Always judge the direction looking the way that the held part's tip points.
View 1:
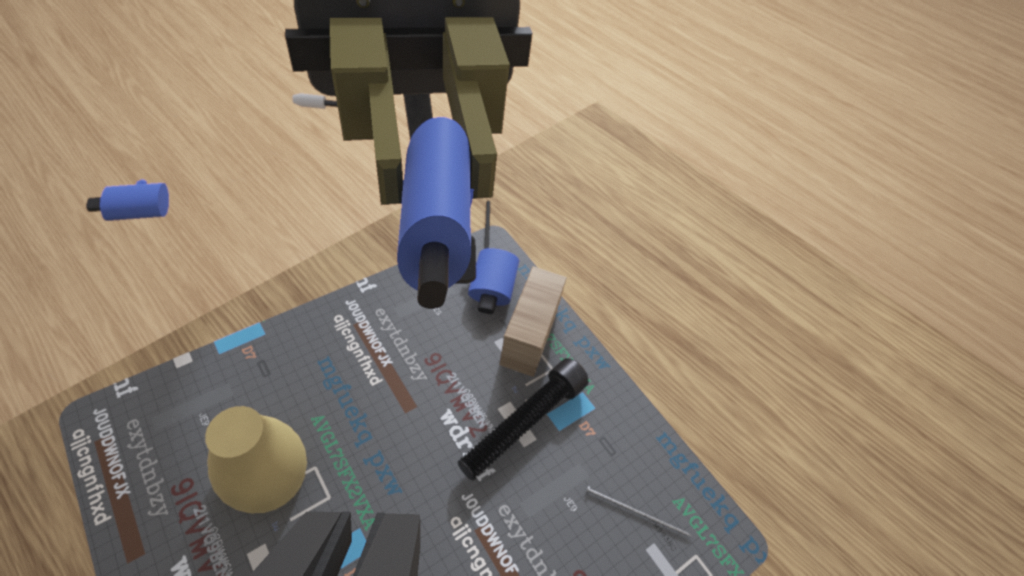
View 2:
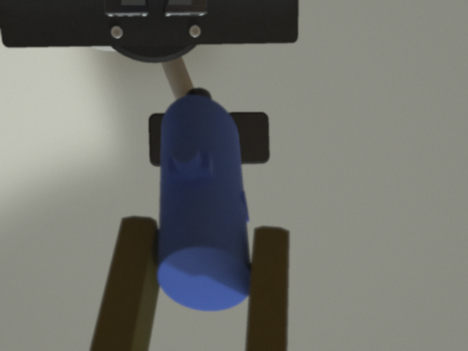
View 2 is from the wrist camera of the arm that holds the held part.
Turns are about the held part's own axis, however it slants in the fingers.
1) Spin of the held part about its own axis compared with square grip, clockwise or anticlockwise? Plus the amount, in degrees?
anticlockwise, 8 degrees
